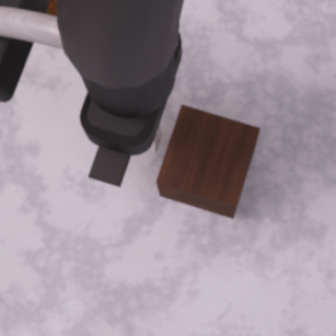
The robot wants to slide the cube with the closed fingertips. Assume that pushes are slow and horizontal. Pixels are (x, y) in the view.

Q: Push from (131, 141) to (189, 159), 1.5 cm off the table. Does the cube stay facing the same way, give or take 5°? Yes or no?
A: Yes
